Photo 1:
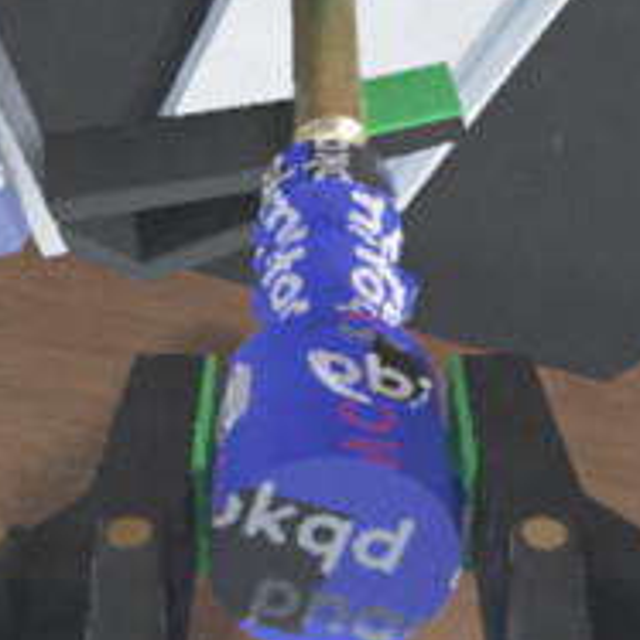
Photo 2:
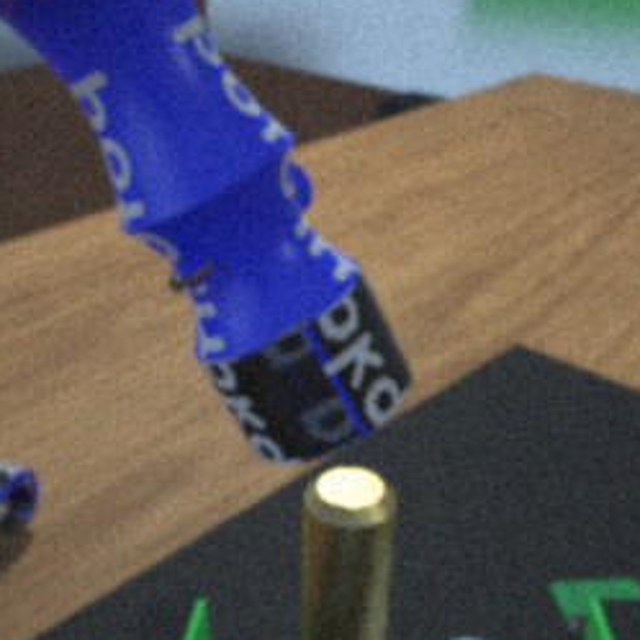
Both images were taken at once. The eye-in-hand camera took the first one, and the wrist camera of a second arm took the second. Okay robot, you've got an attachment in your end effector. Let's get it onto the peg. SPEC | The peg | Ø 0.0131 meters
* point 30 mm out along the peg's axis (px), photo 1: (336, 293)
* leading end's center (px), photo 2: (333, 410)
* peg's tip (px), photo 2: (351, 487)
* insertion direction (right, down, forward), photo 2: [-0.06, 0.83, 0.55]
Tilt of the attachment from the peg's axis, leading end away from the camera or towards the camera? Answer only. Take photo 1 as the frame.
away
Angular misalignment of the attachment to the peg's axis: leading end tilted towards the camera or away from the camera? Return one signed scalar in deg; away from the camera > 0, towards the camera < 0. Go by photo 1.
28.5
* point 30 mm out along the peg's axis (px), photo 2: (361, 290)
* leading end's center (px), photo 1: (328, 198)
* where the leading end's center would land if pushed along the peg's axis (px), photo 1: (325, 139)
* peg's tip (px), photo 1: (330, 148)
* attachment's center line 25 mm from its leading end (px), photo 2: (241, 245)
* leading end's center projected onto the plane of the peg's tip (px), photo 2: (330, 488)
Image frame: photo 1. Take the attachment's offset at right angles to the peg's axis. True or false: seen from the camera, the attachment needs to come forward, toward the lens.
False
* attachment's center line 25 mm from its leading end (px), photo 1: (329, 271)
